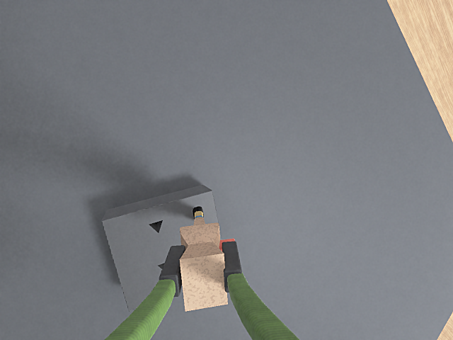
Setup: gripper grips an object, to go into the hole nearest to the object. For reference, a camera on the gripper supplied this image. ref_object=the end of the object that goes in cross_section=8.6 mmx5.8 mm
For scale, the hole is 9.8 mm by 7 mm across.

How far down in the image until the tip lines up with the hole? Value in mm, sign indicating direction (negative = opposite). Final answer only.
-1.5

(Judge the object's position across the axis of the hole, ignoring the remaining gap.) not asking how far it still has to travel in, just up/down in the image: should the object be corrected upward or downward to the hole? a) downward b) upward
b

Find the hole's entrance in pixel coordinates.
(198, 213)

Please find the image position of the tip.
(198, 215)

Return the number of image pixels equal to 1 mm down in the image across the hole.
1.3

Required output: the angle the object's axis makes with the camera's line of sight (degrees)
19°

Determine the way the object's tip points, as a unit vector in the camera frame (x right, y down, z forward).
[-0.14, -0.13, 0.98]

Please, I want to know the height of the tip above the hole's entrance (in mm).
1.1 mm

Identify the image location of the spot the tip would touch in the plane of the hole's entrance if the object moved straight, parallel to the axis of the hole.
(198, 215)
